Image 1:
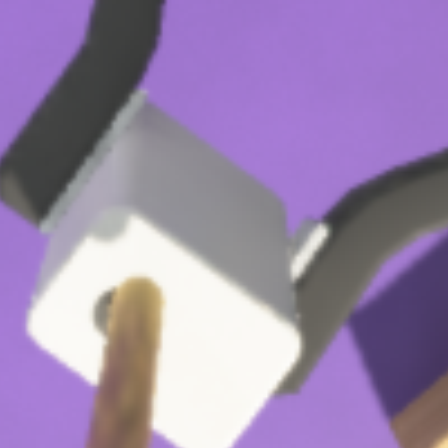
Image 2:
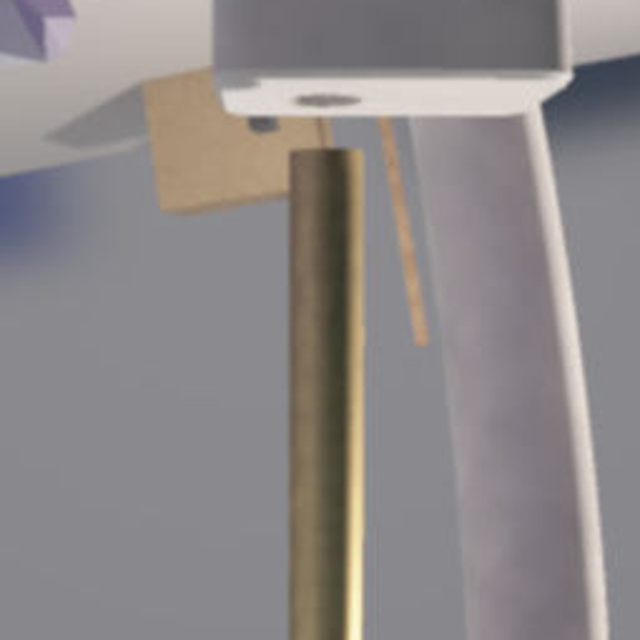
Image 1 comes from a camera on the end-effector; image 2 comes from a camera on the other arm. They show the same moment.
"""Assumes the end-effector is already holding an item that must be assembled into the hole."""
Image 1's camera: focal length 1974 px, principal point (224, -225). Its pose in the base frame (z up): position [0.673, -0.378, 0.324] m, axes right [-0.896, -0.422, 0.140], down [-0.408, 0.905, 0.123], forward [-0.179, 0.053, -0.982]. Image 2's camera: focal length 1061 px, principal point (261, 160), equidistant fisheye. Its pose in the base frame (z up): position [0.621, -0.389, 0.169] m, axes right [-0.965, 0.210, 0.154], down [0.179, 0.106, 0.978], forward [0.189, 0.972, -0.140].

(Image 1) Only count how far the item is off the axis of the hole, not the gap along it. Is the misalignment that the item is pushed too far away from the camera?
No

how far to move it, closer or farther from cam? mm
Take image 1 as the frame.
farther, 2.7 mm

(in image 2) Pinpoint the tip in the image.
(325, 152)

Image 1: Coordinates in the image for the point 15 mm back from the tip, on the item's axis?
(130, 362)

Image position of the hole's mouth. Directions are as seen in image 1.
(120, 315)

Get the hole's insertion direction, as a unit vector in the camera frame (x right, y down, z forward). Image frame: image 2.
[0.00, -0.99, 0.11]

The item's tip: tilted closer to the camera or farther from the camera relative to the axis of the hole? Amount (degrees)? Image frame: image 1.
0 deg

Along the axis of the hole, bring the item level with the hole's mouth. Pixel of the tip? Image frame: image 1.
(140, 287)

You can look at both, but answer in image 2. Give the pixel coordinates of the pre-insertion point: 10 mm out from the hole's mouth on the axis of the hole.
(324, 255)

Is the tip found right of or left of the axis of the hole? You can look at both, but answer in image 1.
Right

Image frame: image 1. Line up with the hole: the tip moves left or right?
Left

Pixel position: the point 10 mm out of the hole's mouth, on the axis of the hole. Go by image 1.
(114, 354)

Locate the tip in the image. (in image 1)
(138, 301)

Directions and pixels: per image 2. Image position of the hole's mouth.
(323, 101)

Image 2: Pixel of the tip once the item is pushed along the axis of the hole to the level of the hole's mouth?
(324, 93)

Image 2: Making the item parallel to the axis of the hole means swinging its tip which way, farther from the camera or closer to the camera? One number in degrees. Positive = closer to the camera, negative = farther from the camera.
0

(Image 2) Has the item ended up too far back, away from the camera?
No
